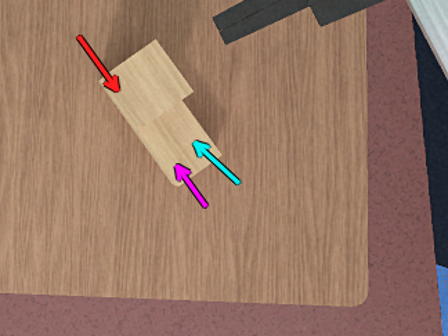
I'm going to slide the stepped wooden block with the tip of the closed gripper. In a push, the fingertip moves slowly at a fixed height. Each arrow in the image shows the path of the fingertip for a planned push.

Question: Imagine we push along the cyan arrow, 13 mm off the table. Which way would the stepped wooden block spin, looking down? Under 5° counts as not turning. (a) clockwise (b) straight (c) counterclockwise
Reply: b
